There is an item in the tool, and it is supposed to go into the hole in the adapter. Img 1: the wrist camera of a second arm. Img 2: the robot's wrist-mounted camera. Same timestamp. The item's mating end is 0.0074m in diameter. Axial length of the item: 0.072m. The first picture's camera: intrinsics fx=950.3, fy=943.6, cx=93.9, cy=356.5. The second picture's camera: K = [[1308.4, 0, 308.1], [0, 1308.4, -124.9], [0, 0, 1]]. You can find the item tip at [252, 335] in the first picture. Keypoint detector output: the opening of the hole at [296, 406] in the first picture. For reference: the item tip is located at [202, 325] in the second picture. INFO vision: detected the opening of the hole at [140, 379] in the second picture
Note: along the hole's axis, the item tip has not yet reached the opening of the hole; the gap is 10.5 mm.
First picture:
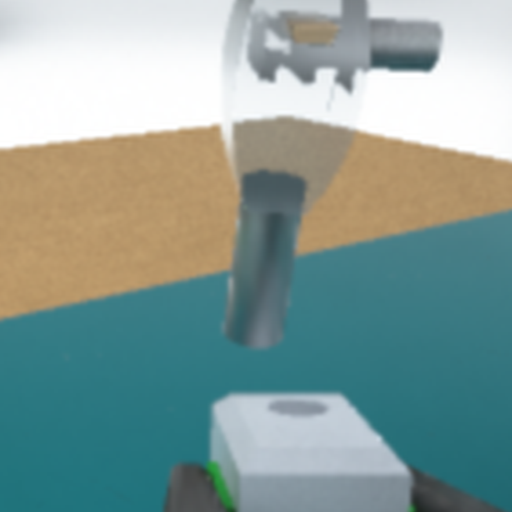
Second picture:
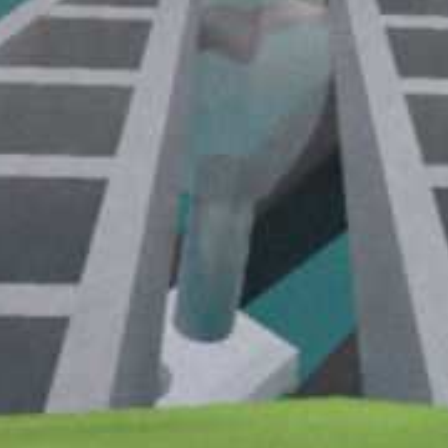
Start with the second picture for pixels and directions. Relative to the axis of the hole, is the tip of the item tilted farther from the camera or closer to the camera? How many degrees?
closer, 12°
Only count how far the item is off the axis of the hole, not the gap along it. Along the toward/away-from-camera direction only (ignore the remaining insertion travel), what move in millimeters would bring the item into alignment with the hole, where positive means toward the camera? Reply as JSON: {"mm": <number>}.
{"mm": -2.1}
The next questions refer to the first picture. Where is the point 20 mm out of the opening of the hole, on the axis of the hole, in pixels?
[304, 256]
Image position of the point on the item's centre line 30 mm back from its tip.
[286, 94]
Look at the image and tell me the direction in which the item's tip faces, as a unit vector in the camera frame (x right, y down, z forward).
[-0.05, 0.89, 0.46]
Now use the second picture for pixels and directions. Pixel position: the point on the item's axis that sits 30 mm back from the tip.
[241, 90]
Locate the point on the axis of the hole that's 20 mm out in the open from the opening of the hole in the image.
[141, 251]
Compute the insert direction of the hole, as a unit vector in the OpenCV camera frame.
[-0.06, 0.90, 0.43]
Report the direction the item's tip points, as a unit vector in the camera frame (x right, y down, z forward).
[-0.16, 0.96, 0.22]
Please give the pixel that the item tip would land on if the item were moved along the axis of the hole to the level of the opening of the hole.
[200, 391]
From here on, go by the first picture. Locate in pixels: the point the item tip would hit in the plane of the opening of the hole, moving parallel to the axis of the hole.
[249, 414]
